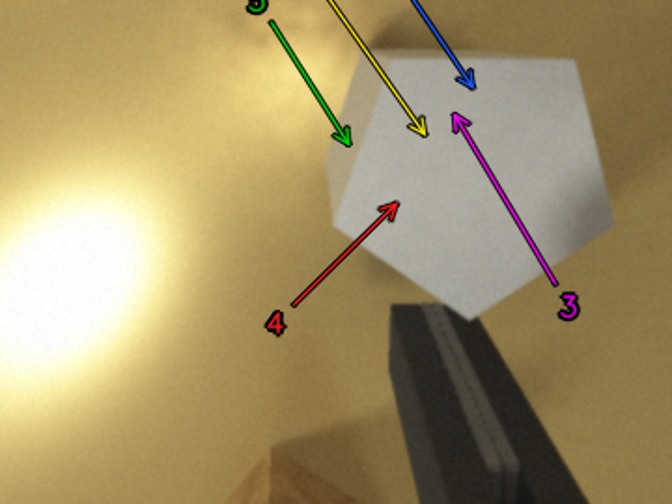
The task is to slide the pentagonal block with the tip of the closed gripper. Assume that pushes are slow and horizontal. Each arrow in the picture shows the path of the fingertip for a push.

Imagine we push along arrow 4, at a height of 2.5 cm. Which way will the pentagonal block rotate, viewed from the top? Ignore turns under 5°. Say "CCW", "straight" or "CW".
straight
